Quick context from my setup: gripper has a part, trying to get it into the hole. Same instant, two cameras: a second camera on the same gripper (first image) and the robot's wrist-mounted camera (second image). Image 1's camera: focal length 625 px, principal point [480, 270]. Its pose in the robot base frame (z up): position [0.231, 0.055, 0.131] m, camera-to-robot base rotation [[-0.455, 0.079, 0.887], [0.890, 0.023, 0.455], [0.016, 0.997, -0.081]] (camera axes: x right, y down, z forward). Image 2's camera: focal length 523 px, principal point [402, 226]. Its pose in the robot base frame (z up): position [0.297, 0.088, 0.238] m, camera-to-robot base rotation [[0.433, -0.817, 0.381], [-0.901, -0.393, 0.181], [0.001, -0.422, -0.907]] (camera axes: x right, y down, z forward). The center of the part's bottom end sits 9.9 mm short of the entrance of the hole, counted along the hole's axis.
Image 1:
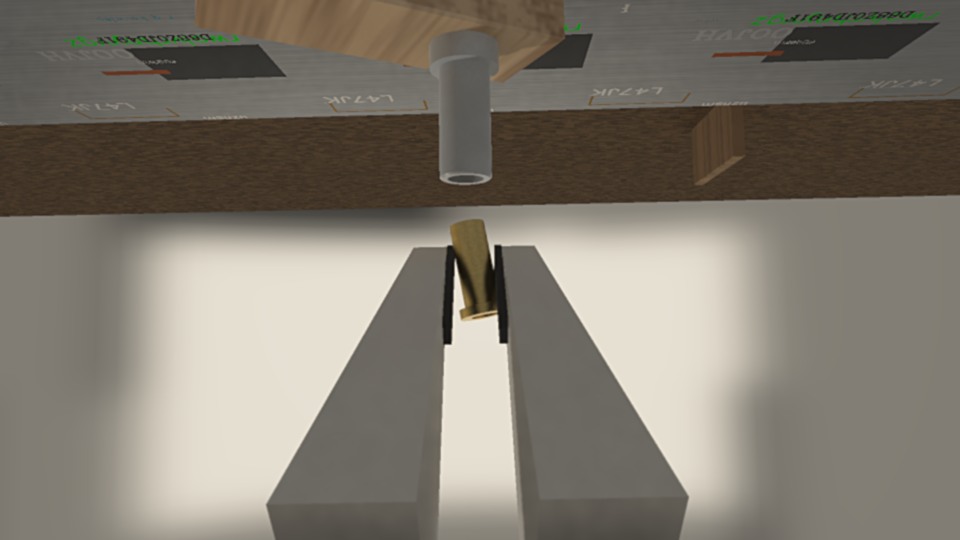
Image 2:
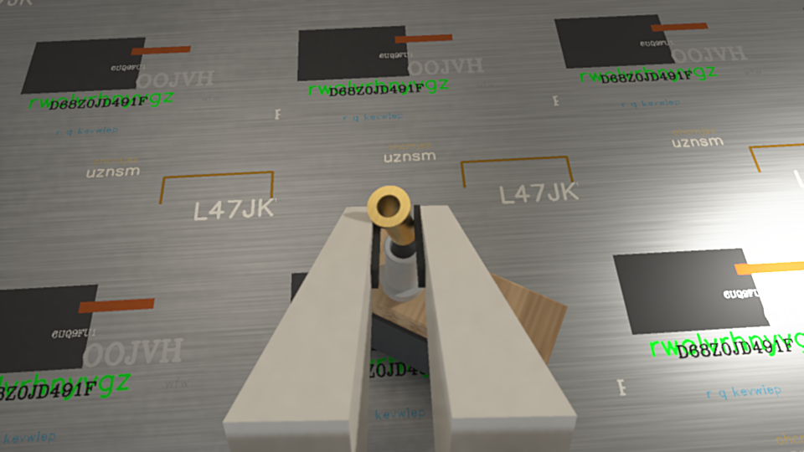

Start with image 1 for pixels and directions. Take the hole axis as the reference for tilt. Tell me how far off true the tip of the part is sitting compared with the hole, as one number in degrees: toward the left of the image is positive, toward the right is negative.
10°

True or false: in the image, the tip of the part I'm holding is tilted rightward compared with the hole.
False

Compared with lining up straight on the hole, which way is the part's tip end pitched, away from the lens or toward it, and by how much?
Away from the lens, 7°

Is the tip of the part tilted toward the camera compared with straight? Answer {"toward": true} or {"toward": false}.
{"toward": false}
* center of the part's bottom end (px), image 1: [466, 224]
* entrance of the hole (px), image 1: [465, 179]
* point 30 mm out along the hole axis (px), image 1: [467, 319]
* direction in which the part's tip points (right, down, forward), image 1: [-0.20, -0.96, 0.19]
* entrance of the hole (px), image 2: [403, 246]
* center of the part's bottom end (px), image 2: [403, 231]
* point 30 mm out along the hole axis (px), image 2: [403, 196]
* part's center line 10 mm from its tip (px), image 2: [396, 219]
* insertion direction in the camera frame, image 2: [0.00, 0.42, 0.91]
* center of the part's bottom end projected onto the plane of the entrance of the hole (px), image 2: [403, 245]
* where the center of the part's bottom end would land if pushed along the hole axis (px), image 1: [465, 179]
